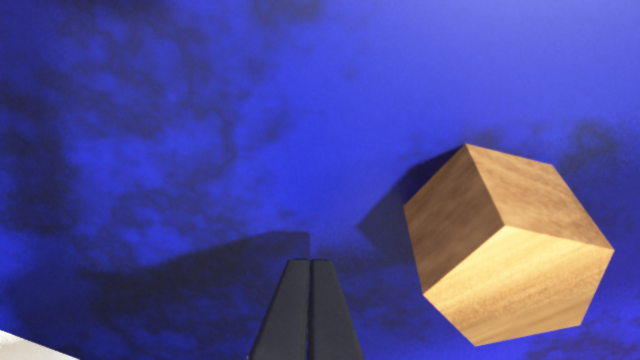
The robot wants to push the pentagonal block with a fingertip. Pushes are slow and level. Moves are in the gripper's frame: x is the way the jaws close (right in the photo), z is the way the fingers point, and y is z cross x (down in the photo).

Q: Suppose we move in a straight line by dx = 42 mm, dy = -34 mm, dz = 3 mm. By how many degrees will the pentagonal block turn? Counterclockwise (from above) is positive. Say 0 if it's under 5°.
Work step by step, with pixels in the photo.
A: The push goes from (309, 269) to (485, 175).
In the photo, it goes mostly right.
The center of mass is at (496, 243). Projected to the push's height, it's at (493, 237).
The push's line passes above the center of mass.
Pushing right, above the center of mass, turns it clockwise.
Answer: -56
